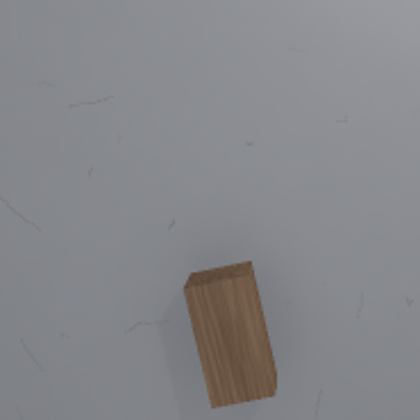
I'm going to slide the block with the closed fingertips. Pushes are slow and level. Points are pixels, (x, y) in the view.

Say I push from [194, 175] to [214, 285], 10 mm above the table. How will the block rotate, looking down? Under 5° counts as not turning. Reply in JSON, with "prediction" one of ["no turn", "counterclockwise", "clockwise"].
{"prediction": "no turn"}
